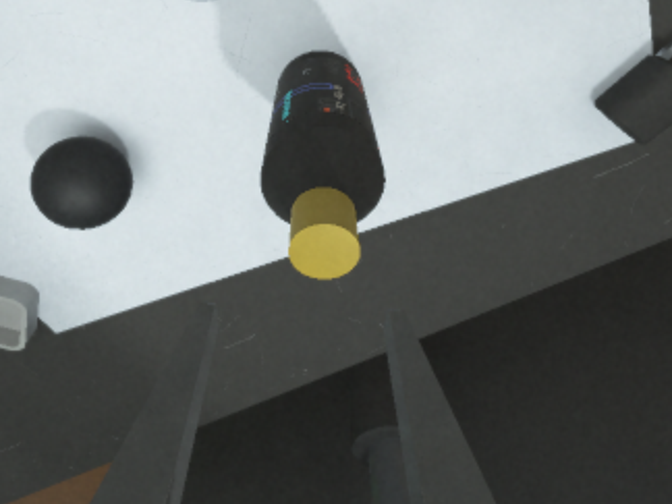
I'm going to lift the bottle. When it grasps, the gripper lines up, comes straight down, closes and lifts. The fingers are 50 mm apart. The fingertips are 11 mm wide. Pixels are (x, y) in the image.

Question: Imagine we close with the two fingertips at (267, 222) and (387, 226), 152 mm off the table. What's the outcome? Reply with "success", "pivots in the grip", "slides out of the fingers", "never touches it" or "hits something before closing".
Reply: success
